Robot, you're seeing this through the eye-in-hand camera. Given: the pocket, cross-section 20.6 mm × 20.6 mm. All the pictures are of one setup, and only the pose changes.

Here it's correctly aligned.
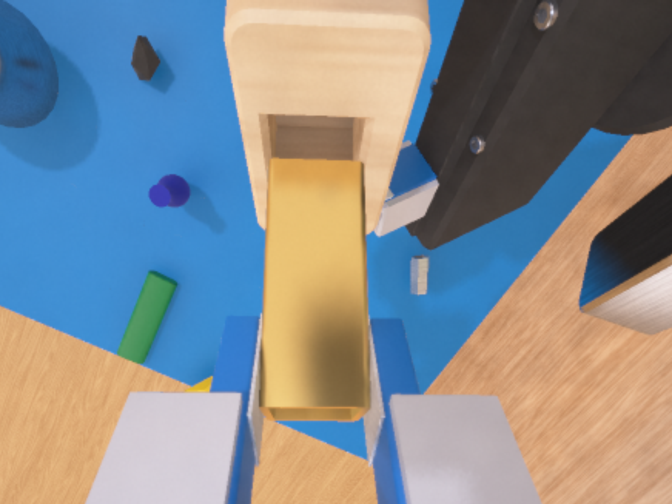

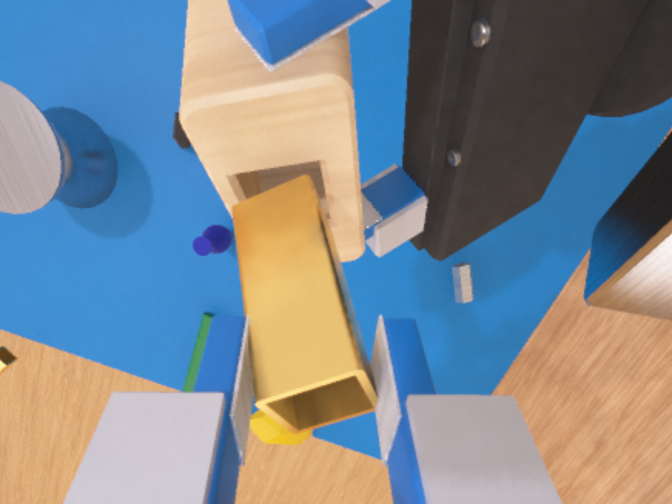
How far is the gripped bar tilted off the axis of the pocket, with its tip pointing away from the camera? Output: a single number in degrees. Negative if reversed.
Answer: 12
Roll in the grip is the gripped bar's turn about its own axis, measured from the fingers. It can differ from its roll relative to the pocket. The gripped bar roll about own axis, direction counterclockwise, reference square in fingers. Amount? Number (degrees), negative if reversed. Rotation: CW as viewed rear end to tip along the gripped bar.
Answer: 20
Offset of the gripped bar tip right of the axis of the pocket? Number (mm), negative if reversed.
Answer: -0.5
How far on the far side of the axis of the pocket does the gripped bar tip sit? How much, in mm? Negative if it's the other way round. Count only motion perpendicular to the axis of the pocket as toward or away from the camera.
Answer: -2.1
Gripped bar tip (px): (285, 222)
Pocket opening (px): (286, 203)
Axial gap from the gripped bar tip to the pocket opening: 7.5 mm

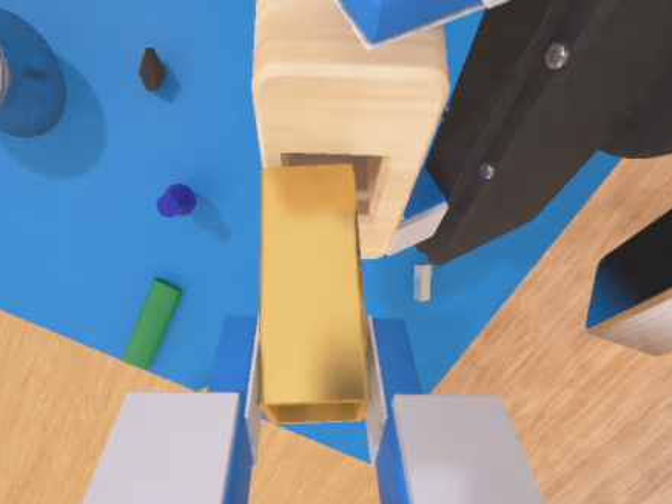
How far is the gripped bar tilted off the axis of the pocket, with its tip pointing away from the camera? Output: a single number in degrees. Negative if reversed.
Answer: 4
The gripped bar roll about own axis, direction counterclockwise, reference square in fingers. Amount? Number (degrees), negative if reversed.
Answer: 3
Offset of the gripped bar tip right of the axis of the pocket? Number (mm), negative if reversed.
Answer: -5.6
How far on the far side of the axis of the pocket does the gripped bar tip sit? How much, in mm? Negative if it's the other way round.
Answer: -2.0
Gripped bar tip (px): (309, 200)
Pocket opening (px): (332, 192)
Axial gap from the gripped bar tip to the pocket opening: 3.6 mm

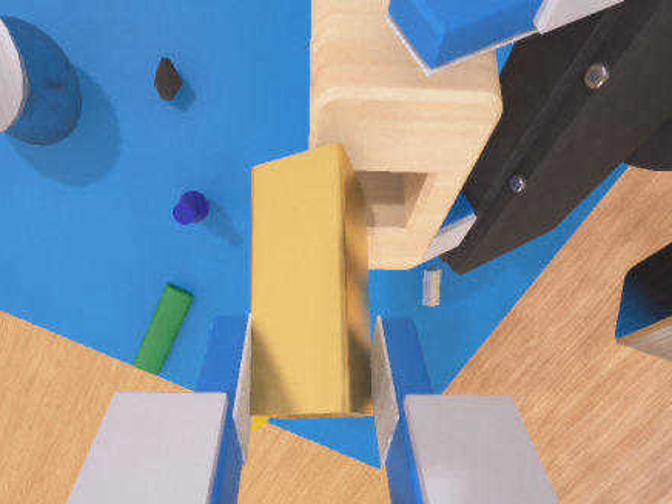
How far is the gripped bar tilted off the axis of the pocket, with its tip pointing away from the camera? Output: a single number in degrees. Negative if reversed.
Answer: -6
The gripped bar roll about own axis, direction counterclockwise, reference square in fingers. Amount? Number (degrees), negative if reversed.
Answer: 23
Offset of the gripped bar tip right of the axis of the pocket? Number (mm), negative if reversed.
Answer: -14.6
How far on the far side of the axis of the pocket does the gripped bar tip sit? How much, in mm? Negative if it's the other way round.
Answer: -11.3
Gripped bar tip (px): (311, 184)
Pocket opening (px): (375, 207)
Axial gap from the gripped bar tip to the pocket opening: 1.9 mm

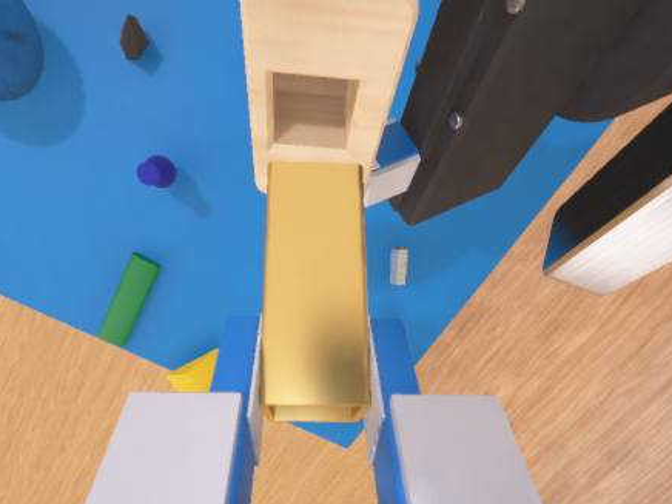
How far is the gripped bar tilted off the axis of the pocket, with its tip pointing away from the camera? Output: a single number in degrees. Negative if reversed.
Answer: 2
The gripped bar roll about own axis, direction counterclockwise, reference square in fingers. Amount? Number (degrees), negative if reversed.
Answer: 0
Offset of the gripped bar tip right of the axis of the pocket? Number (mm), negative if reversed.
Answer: 0.5
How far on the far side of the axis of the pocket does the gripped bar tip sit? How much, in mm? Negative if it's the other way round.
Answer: -4.9
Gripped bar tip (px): (314, 196)
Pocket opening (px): (312, 120)
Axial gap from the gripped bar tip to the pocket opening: 26.6 mm

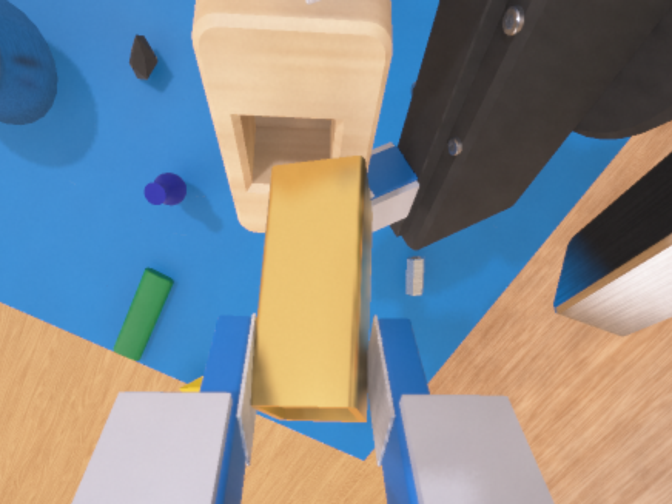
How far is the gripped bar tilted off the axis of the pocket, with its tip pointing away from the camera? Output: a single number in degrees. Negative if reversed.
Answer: 0
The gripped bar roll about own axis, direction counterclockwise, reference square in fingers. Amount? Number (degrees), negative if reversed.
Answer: 15
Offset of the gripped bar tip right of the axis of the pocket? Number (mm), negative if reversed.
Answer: 8.6
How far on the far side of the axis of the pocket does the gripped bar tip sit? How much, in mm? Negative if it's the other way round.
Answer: -2.2
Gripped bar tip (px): (325, 193)
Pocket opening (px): (289, 160)
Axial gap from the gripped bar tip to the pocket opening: 10.4 mm

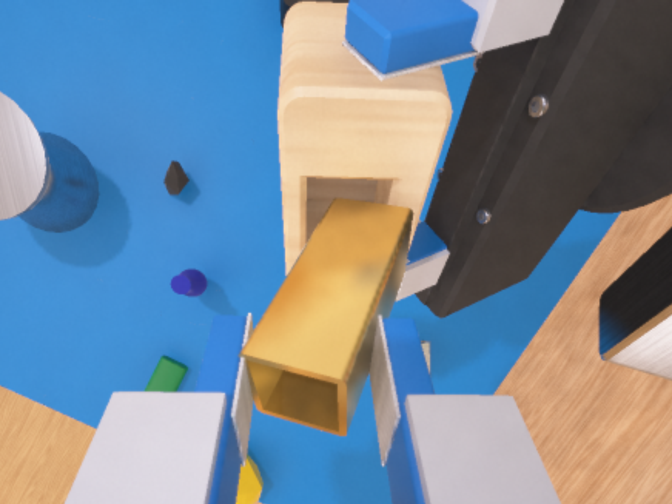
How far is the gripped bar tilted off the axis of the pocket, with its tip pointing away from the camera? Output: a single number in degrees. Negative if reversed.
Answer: 10
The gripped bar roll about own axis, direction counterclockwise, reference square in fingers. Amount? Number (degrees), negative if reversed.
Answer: 6
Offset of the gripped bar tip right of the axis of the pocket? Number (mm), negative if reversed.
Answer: 5.8
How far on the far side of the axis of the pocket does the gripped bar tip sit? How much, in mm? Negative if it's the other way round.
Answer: 2.6
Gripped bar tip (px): (370, 239)
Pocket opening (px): (346, 218)
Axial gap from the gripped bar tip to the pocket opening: 5.4 mm
